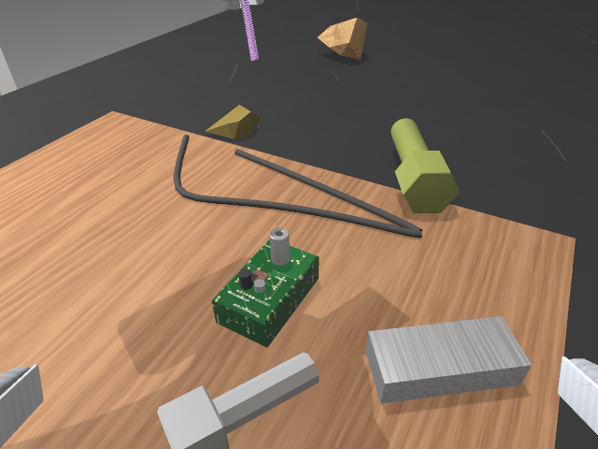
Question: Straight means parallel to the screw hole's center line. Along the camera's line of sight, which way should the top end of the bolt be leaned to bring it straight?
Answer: Toward the camera
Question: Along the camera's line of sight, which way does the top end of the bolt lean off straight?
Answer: Away from the camera
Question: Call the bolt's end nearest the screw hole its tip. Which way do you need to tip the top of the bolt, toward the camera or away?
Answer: toward
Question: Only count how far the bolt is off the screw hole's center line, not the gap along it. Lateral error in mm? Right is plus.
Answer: -6.0 mm
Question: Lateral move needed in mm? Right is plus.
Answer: 6.0 mm
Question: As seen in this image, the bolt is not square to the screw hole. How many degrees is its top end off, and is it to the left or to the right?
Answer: 6 degrees, to the left
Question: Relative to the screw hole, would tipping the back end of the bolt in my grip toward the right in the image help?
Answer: Yes
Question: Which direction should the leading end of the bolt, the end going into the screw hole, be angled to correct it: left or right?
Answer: left
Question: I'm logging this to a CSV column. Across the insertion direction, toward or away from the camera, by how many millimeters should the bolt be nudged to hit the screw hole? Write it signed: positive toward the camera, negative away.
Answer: -1.9
